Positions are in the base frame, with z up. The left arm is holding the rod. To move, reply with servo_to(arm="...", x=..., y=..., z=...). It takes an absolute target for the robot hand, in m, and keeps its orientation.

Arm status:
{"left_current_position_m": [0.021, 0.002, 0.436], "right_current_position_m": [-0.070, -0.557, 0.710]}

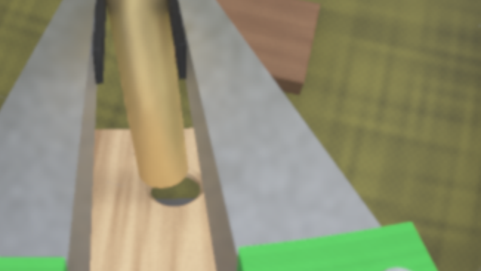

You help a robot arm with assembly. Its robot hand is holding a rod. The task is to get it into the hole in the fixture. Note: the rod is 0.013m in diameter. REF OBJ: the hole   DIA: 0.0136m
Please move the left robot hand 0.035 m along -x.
servo_to(arm="left", x=-0.014, y=0.002, z=0.436)
